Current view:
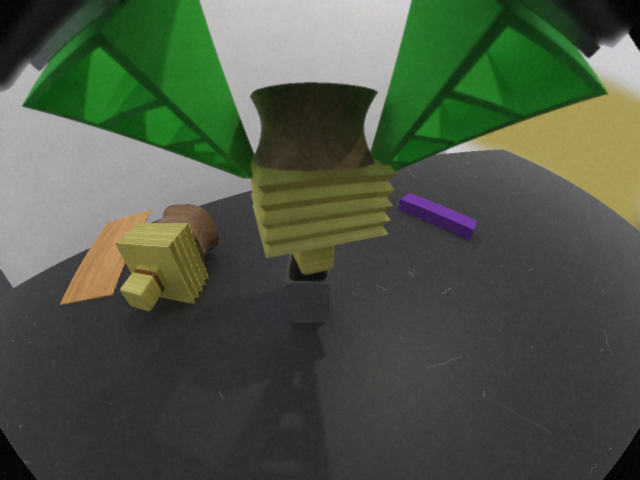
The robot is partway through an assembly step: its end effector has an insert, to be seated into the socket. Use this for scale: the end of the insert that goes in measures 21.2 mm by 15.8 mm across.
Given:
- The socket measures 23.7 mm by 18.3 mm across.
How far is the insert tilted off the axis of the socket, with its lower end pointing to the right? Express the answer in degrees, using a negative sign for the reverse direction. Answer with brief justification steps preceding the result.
Lower end at (311, 260)
50 mm back along its center line: (310, 158)
If it were straight, that would be at (309, 161)
The difference has a component of 0.4 px to the right
At about 2.52 px/mm, that's 0.4 / 2.52 = 0.2 mm
Its top leans asin(0.2 / 50) = 0° that way
=> 0

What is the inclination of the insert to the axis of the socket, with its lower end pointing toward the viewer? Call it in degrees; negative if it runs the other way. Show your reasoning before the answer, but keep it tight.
If it were straight, the insert would be seen about 49° from end-on
It's seen about 55° from end-on
Its top leans 55 - 49 = 6° away from the viewer, so its lower end points toward the viewer
=> 6

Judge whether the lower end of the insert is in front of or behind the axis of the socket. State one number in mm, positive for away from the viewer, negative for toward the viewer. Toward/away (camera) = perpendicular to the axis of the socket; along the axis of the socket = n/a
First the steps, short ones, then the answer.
Lower end at (311, 260), socket at (308, 264)
Gap along the axis ≈ 4.4 mm
Pushed straight in, it lands at (312, 266)
Its miss has a component of 2.8 px toward the viewer
Scale that way ≈ 1.3 px/mm
Offset = 2.8 / 1.3 = 2.2 mm
=> -2.2

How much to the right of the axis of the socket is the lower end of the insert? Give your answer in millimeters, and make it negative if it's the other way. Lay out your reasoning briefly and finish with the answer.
Lower end at (311, 260), socket at (308, 264)
Gap along the axis ≈ 4.4 mm
Pushed straight in, it lands at (312, 266)
Its miss has a component of 3.5 px to the right
Scale that way ≈ 1.94 px/mm
Offset = 3.5 / 1.94 = 1.8 mm
=> 1.8

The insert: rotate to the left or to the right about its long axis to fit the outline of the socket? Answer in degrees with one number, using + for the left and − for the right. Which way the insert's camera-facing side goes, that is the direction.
20

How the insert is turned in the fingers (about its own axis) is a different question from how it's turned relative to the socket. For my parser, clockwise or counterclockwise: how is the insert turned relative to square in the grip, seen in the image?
counterclockwise

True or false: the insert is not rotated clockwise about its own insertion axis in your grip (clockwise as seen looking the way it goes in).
True

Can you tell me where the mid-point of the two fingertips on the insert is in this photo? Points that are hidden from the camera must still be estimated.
(311, 164)

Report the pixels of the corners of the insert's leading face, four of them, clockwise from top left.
(292, 252), (319, 247), (333, 268), (303, 275)

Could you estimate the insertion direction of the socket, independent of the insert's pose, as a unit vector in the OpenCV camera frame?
[0.00, 0.81, 0.59]

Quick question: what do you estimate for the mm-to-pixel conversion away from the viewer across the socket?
1.3

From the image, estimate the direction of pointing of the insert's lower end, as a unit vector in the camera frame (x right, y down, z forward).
[0.00, 0.87, 0.50]
